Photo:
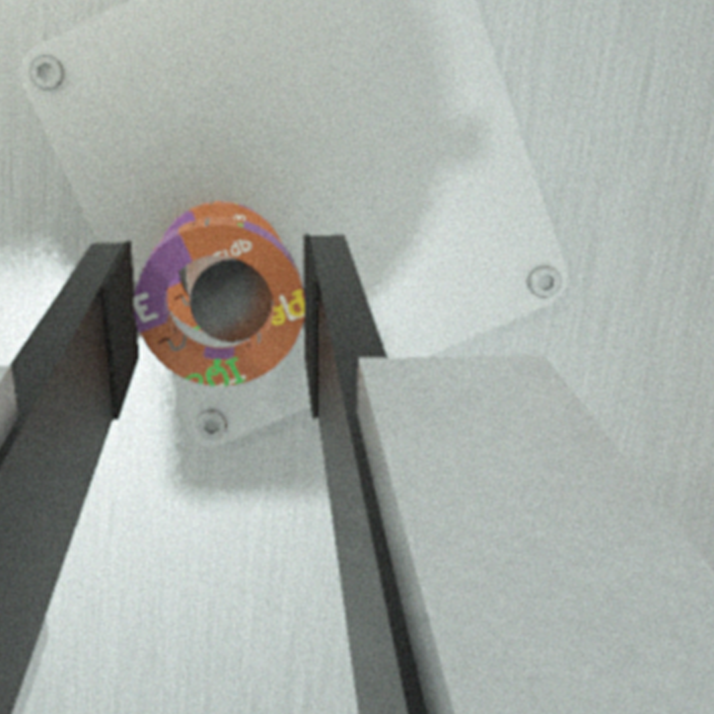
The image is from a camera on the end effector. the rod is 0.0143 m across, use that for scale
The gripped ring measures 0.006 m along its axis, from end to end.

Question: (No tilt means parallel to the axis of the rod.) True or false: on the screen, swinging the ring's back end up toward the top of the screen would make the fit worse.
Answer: False
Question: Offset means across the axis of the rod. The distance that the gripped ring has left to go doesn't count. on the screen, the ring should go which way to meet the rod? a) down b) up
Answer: a
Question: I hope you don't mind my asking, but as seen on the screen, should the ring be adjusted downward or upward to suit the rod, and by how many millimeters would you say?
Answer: Downward, 1.3 mm
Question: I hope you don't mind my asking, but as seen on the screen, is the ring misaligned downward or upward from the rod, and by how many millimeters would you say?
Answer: Upward, 1.3 mm
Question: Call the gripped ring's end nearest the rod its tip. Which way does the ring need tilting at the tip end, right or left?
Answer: Left
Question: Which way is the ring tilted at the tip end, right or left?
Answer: Right
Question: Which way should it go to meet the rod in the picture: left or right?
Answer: Right
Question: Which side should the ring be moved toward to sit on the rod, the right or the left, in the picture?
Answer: right
